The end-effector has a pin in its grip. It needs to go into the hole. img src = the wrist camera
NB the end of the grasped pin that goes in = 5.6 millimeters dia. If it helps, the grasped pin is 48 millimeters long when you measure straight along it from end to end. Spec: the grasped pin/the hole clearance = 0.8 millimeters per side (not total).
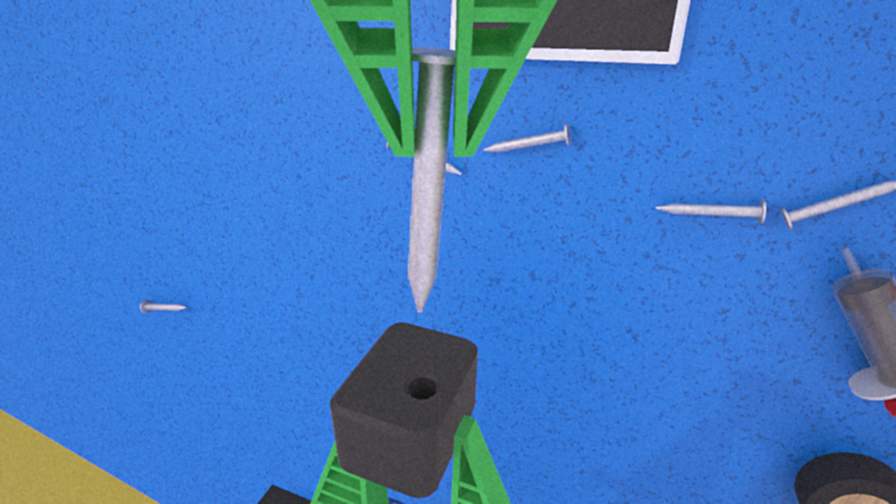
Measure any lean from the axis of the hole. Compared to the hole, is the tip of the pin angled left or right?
Left.
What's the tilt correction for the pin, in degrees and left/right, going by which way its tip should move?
4.3° right
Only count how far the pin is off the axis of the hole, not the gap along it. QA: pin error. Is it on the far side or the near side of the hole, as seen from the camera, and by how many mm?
Near side, 6.8 mm
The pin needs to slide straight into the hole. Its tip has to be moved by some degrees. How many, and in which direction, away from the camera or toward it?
2.6 degrees, away from the camera.
